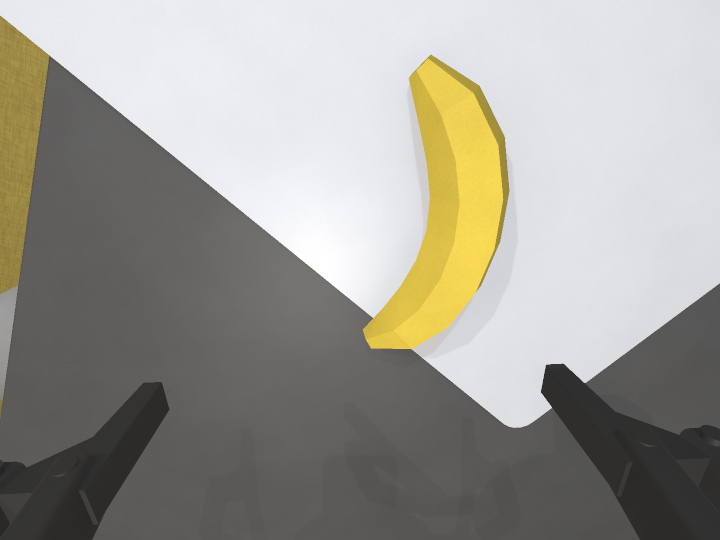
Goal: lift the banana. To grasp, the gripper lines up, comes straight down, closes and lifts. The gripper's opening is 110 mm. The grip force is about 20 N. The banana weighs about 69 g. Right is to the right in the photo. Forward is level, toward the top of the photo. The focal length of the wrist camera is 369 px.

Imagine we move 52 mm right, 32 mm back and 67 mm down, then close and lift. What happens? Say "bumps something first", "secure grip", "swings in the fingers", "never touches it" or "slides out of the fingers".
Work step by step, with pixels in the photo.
Open fingertips: (347, 353) and (566, 343)
Their height above the table: 10 mm
Way in: clear.
The fingers overlap it by 5 mm from their tips.
They meet a corner or a slope.
That's too steep for friction to hold.
Answer: slides out of the fingers

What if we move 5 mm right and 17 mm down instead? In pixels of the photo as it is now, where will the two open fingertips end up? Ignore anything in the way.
(203, 361) and (532, 346)

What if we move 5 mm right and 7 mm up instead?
(172, 414) and (573, 395)
